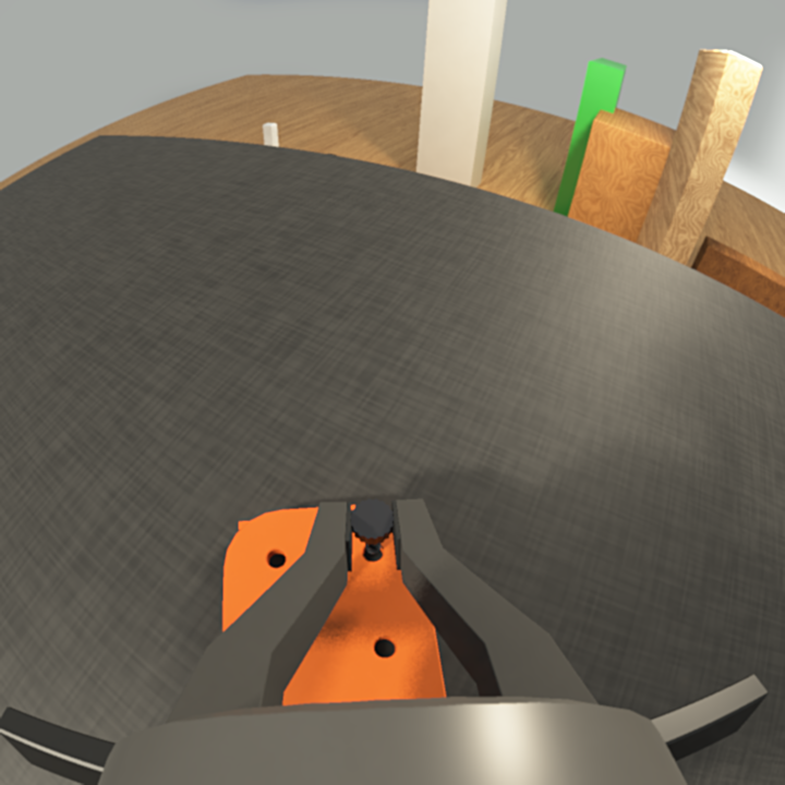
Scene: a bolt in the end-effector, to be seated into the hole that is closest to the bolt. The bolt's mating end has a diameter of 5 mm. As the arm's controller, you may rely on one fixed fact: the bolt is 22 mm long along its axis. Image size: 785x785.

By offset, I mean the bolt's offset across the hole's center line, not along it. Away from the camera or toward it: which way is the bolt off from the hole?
away
